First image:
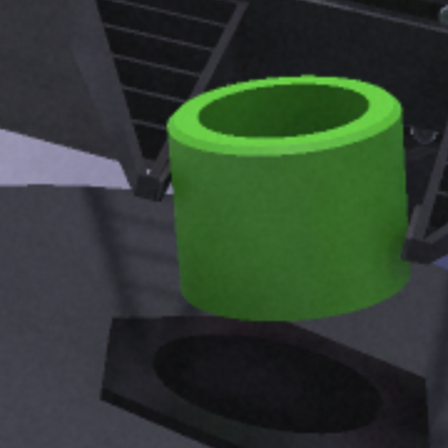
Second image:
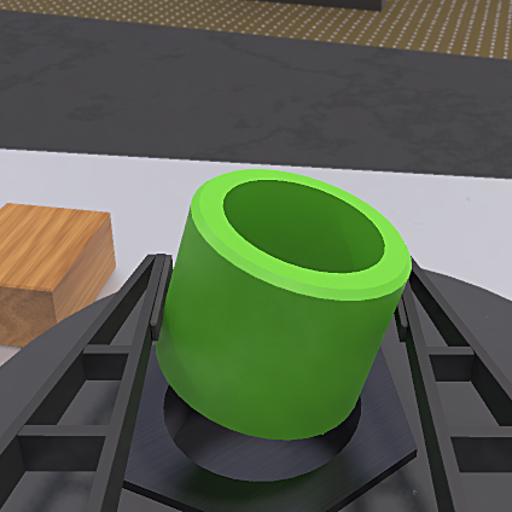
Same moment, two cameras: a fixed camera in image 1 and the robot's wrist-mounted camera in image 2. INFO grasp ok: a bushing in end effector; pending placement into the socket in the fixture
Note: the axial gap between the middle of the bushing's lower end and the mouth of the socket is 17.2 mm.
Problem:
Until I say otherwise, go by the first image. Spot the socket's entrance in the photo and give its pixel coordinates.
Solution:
(268, 382)
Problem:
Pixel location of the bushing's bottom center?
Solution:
(295, 279)
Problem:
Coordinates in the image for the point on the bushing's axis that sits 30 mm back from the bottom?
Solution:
(283, 113)
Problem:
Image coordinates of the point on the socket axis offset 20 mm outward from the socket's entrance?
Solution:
(291, 276)
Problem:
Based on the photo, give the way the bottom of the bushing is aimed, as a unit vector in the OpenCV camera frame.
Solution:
[0.09, 0.89, 0.45]
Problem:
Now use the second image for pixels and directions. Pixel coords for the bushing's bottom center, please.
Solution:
(259, 356)
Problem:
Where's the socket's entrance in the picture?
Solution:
(262, 398)
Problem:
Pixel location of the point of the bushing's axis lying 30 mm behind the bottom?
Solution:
(303, 224)
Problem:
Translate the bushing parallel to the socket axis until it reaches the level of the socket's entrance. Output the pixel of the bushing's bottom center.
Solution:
(260, 423)
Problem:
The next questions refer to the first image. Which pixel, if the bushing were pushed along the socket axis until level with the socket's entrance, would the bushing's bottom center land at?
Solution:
(275, 369)
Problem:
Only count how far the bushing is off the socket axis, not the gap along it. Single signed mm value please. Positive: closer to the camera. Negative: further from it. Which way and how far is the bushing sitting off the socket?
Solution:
-7
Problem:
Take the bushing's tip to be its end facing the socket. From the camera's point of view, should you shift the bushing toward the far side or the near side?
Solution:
The near side
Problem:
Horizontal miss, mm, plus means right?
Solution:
1 mm
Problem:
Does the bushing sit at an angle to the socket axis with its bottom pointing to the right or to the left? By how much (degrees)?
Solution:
right, 16°
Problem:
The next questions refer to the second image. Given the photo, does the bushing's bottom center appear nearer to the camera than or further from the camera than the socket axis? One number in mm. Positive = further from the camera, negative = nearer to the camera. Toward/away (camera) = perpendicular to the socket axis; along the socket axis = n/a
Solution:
-7
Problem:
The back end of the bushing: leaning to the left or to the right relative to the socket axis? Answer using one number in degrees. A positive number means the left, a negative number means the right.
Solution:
-16
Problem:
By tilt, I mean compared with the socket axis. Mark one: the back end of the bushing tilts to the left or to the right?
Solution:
right
